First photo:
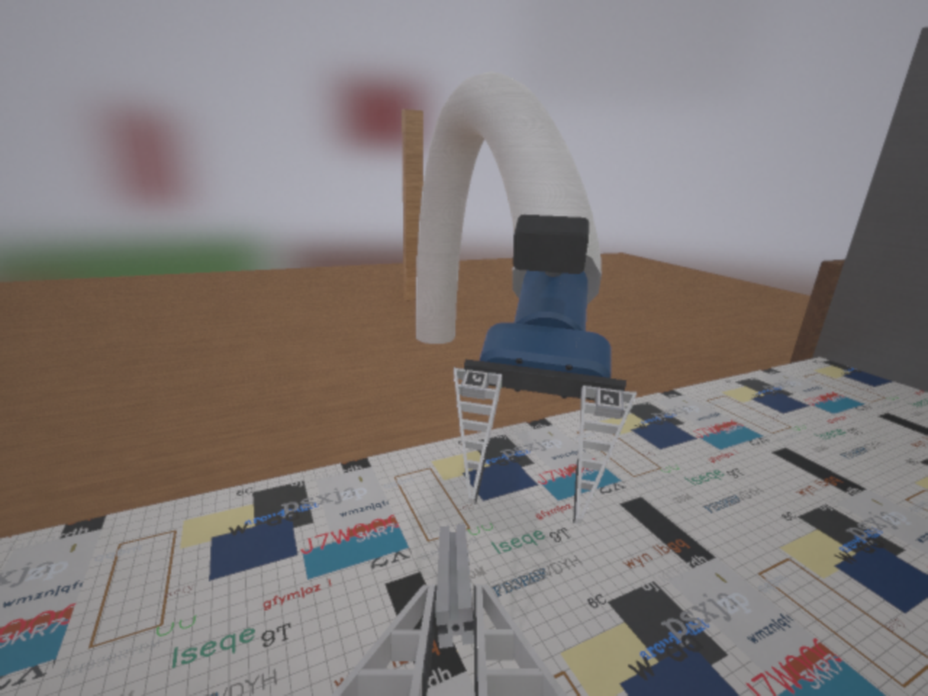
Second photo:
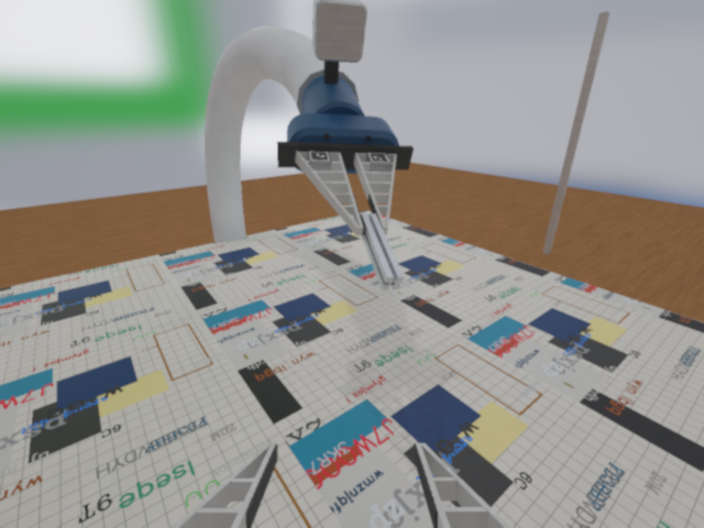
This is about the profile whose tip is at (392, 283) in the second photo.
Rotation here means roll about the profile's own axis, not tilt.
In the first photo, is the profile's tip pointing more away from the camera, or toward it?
Away
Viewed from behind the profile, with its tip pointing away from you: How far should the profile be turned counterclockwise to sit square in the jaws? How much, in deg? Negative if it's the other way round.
-6
